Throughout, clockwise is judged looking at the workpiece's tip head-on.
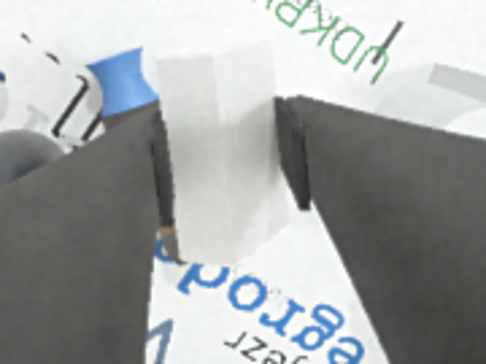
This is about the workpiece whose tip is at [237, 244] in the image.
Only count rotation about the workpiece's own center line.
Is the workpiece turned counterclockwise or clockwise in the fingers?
Counterclockwise
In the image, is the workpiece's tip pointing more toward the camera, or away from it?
Away
